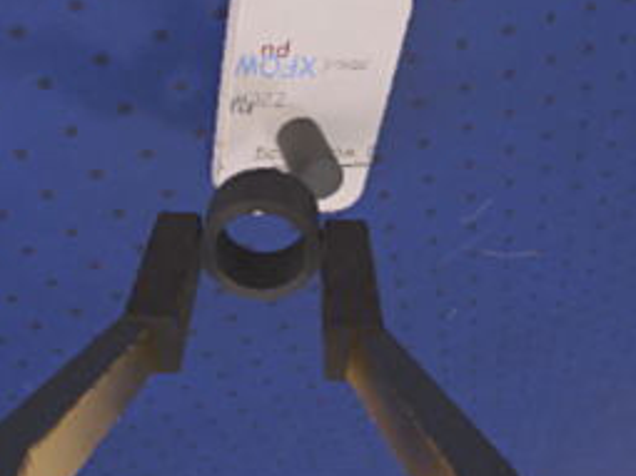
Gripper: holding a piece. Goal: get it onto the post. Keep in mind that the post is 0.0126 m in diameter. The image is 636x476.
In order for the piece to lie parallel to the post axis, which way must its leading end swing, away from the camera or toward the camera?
Toward
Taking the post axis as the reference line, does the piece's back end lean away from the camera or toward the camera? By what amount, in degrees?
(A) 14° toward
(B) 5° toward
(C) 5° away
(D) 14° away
A
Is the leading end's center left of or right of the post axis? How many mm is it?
Left, 15.4 mm
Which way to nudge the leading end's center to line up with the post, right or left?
Right
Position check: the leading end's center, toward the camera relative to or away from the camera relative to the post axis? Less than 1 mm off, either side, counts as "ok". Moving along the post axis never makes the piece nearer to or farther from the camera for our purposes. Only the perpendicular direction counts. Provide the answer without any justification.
Toward
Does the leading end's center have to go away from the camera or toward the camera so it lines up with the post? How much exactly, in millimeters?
Away, 5.5 mm
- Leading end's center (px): (264, 216)
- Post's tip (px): (320, 181)
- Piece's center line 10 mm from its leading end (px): (261, 241)
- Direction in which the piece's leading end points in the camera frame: [-0.02, -0.57, 0.82]
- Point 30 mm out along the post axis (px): (361, 266)
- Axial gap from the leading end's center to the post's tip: 10.0 mm
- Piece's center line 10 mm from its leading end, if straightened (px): (274, 246)
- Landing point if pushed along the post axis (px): (254, 189)
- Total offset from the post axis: 16.3 mm
